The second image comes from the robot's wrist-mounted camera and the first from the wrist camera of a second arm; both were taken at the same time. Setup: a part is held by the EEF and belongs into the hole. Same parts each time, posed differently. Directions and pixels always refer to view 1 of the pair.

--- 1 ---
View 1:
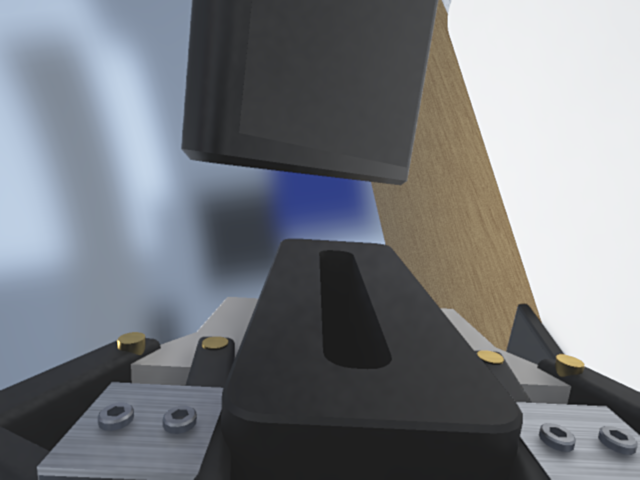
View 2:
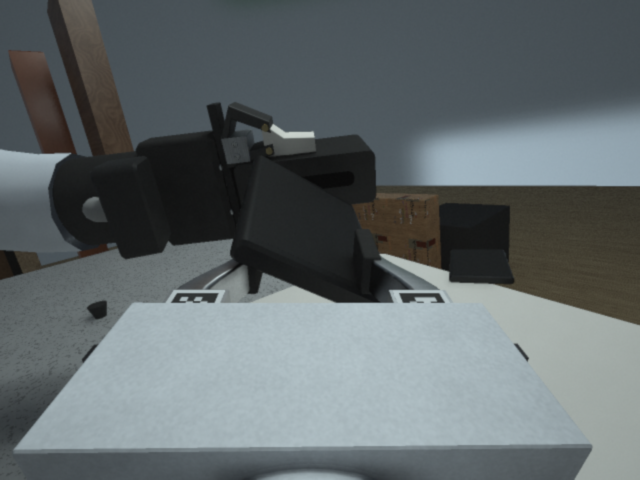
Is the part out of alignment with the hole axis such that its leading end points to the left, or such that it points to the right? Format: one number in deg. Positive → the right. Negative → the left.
-4.1
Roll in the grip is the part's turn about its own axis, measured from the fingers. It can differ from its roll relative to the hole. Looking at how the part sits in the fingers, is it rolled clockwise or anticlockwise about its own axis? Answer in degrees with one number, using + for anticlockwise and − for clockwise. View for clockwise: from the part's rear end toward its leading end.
-30.7
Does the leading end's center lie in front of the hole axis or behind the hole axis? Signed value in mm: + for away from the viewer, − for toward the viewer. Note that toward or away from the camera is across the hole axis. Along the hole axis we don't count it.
1
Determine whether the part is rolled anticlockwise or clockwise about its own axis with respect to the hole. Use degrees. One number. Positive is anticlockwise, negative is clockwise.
-37.7
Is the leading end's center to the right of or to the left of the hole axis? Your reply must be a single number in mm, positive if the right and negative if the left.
-6
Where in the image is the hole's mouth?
(343, 287)
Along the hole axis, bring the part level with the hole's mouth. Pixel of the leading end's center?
(318, 283)
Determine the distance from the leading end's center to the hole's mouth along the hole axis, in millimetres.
25

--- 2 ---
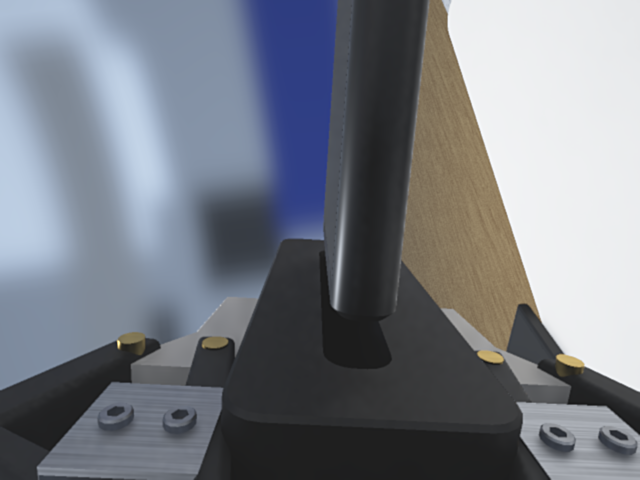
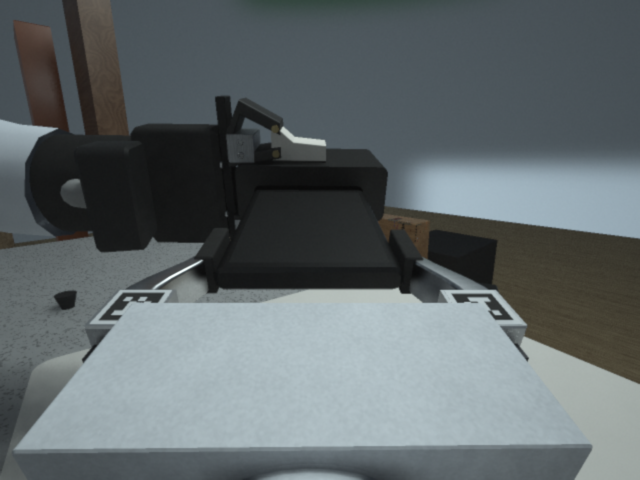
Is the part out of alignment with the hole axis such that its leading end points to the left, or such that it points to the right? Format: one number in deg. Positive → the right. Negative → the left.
0.0
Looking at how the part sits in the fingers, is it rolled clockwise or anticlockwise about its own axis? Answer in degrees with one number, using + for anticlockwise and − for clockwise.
0.0
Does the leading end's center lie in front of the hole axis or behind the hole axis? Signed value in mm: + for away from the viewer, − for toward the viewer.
0
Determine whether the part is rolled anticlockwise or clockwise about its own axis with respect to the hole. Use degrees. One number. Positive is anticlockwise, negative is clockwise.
0.0
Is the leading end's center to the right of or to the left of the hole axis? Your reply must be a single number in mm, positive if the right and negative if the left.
0
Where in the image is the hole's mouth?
(343, 287)
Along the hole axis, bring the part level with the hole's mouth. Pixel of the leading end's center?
(344, 286)
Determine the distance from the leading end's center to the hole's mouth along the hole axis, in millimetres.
6

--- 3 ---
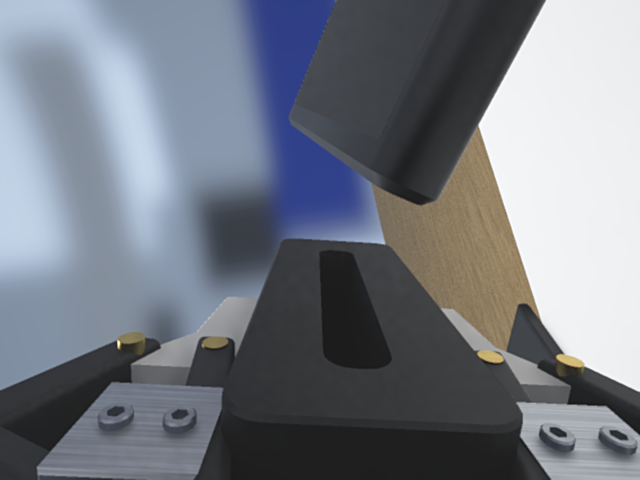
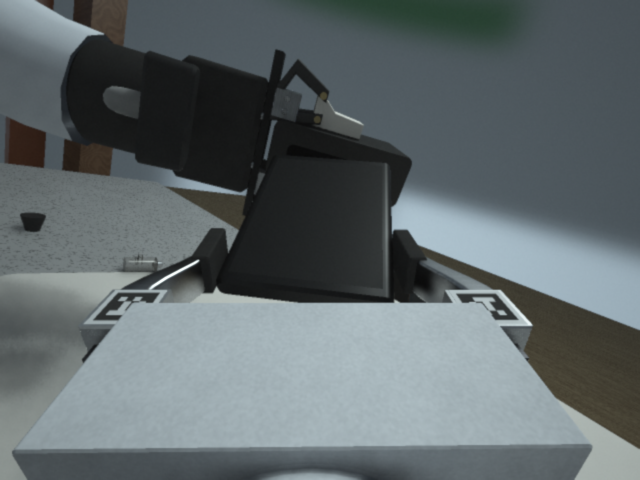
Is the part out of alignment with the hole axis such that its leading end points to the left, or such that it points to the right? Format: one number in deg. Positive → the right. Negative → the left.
-20.8
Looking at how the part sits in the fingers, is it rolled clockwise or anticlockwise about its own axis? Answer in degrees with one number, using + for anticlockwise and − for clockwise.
1.0
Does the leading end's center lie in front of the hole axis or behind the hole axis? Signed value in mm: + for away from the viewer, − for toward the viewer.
-9
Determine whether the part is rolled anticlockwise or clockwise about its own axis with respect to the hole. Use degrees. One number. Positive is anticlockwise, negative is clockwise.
14.6
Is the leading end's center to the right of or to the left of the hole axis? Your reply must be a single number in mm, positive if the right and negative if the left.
-4
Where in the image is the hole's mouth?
(343, 287)
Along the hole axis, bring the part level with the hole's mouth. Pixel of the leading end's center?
(322, 298)
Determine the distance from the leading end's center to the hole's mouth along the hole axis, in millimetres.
31

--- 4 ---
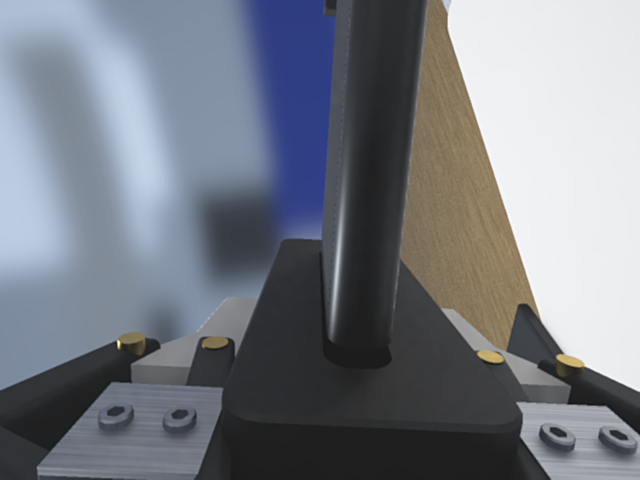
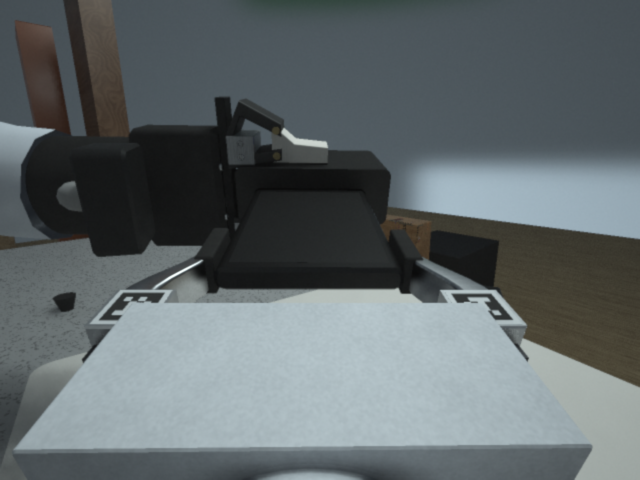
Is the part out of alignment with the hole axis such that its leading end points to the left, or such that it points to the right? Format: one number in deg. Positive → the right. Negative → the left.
0.0
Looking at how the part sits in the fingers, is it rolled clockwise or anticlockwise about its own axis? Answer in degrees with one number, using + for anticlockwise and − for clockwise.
0.0
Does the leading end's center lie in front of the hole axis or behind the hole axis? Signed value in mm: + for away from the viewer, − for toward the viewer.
0
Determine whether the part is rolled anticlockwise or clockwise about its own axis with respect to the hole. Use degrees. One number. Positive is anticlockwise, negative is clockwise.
0.0
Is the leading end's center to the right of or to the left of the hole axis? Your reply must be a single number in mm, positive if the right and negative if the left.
0
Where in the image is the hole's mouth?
(343, 287)
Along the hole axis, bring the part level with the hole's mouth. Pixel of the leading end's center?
(343, 287)
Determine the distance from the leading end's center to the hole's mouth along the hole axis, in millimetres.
1

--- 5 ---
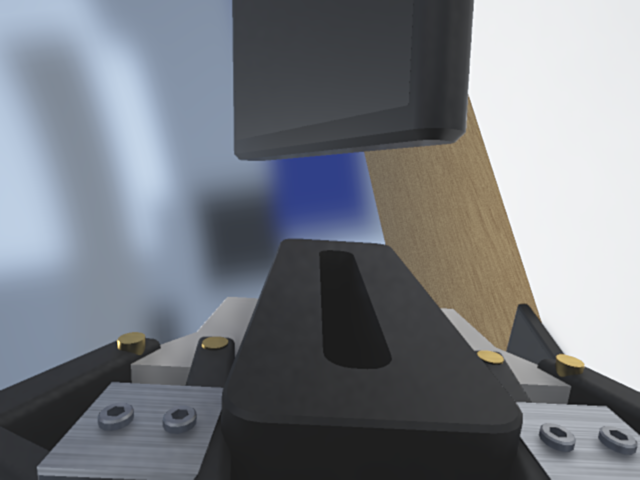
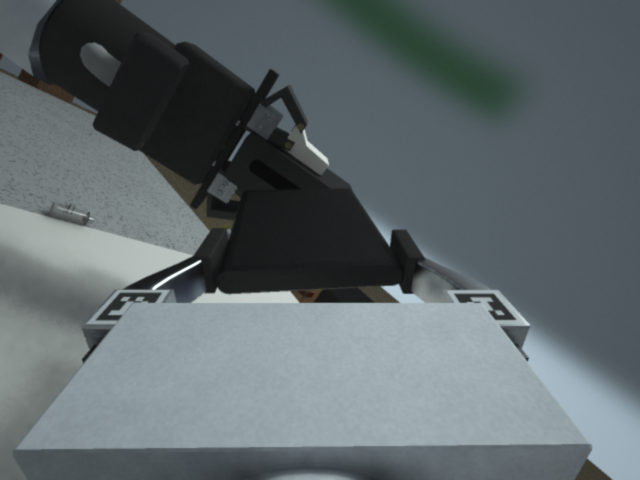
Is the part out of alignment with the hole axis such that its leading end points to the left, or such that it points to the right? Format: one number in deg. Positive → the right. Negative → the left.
2.8
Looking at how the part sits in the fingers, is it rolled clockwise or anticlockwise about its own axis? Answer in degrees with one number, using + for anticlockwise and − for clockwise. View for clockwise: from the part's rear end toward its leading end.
0.0
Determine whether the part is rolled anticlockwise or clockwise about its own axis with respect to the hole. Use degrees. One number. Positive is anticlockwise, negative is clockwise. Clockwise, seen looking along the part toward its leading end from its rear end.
34.9
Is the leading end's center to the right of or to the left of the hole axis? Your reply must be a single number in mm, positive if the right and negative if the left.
-8
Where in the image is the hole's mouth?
(343, 287)
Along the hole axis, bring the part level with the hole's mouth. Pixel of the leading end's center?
(308, 284)
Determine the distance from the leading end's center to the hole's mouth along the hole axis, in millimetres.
30

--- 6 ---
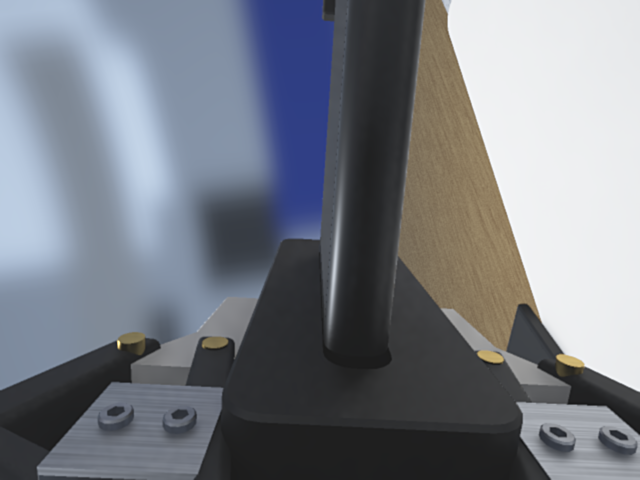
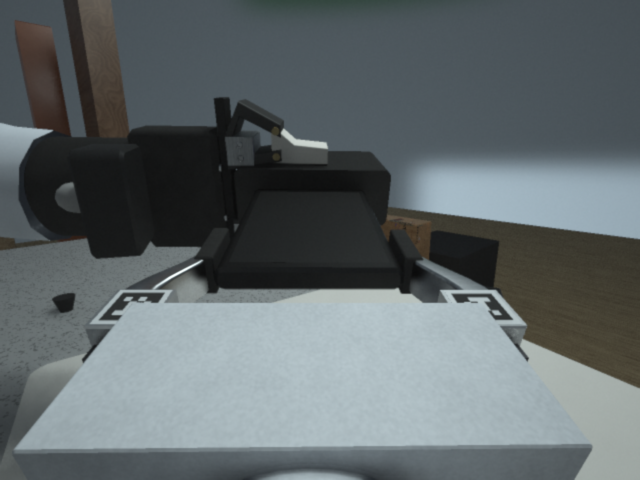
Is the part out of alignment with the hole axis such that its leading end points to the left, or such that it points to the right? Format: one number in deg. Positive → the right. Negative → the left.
-0.1
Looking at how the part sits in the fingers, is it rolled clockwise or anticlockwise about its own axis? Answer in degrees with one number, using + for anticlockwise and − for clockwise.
0.0
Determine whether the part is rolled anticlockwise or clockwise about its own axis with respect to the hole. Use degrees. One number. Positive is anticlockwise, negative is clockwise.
0.0
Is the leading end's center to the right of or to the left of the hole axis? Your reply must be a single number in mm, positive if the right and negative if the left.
0
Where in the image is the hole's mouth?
(343, 287)
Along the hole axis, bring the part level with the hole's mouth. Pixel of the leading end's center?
(341, 287)
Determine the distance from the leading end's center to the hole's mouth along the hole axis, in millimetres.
0
